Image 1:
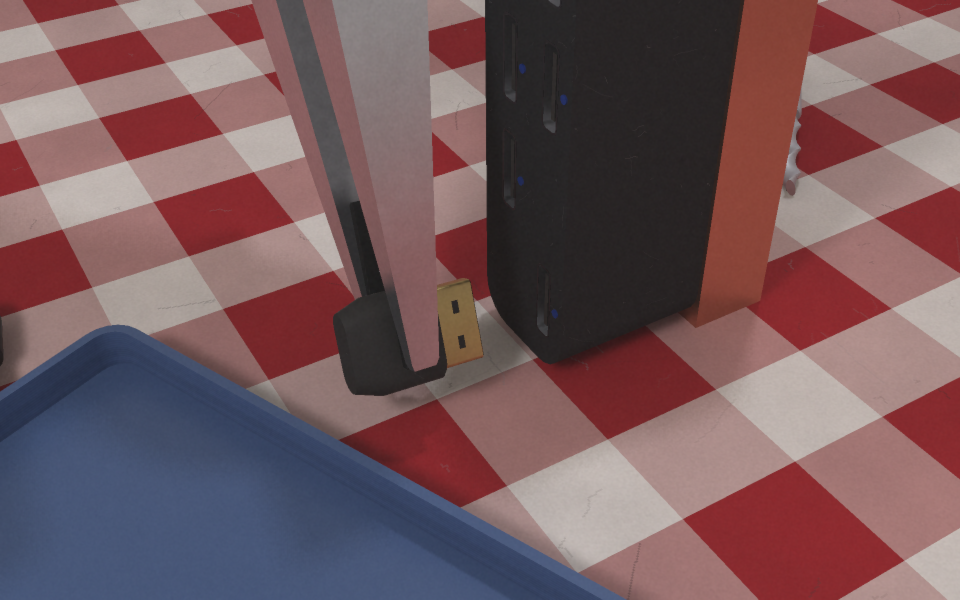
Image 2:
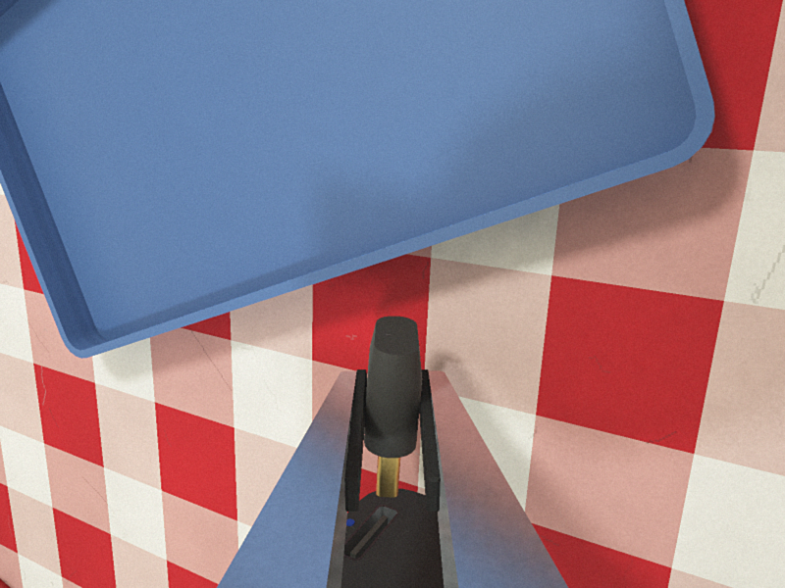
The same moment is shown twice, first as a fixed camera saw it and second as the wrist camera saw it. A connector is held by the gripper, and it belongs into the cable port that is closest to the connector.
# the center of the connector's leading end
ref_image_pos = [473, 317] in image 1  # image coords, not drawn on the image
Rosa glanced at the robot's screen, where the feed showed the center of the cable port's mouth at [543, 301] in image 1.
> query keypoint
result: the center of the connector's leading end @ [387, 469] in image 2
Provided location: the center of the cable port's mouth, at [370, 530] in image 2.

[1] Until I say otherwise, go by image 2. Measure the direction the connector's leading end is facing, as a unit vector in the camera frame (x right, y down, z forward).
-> [-0.06, 0.93, 0.35]

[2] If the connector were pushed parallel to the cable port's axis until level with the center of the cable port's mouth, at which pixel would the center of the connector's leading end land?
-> [384, 535]

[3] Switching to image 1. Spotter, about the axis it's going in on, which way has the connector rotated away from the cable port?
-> Counterclockwise

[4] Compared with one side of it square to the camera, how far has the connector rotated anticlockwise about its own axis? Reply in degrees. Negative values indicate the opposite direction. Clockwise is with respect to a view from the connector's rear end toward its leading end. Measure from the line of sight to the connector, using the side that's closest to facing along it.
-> -15

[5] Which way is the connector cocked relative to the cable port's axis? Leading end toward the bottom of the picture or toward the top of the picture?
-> Down

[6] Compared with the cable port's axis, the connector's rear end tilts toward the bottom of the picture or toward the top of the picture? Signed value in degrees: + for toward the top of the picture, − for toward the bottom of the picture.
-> 4

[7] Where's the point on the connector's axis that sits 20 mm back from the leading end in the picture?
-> [392, 340]

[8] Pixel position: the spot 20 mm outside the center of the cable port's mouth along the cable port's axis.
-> [467, 330]

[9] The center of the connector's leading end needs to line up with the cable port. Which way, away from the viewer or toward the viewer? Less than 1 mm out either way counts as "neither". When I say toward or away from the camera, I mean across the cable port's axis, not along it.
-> Toward

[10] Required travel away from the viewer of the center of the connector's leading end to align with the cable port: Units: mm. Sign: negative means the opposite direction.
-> -2.6

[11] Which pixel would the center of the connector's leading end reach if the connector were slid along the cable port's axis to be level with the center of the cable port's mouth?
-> [535, 294]

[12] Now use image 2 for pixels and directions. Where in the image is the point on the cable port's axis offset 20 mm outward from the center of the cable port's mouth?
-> [373, 449]

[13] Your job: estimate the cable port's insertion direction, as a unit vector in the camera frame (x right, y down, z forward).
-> [-0.04, 0.96, 0.28]

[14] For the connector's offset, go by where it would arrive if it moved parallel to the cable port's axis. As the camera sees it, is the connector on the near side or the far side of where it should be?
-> the near side

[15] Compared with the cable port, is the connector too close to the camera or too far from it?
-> Too close
